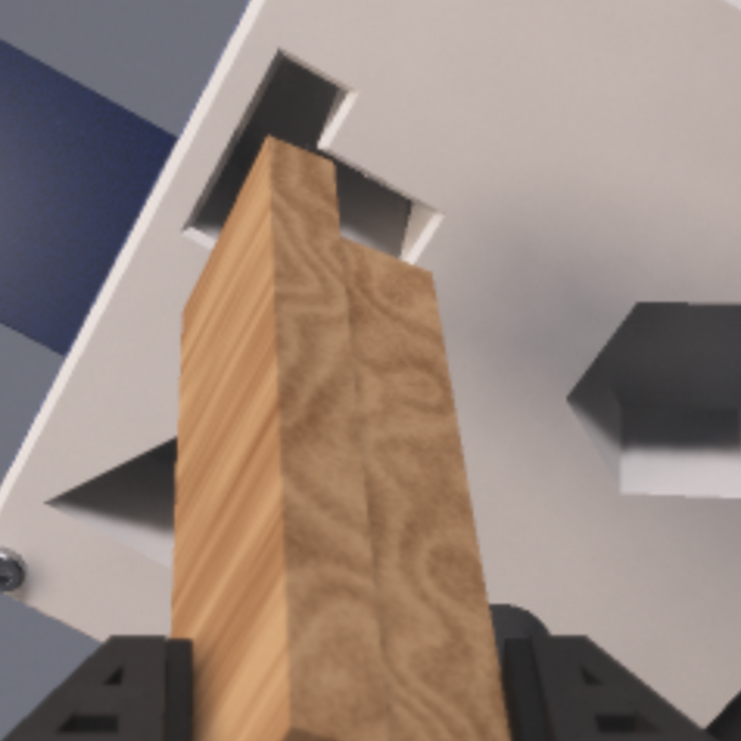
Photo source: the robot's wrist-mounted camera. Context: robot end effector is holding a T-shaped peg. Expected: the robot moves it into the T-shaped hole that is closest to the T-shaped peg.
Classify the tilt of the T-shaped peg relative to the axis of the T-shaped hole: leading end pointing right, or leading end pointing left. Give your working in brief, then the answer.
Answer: Leading end at (320, 264)
50 mm back along its center line: (342, 547)
If it were straight, that would be at (246, 503)
The difference has a component of 105.4 px right
At about 11.15 px/mm, that's 105.4 / 11.15 = 9.5 mm
Its rear end leans asin(9.5 / 50) = 11° that way, so its leading end points left
Answer: Left

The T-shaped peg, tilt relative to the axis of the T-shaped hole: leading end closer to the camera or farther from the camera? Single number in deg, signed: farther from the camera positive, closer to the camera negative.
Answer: -2

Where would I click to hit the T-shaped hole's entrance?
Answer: (325, 197)

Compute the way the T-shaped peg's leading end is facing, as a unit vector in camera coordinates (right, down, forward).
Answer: [0.00, -0.65, 0.76]

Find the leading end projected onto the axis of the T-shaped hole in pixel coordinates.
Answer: (306, 256)

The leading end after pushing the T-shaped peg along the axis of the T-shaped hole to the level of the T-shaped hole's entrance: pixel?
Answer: (339, 205)

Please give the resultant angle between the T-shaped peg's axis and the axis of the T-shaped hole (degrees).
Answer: 11
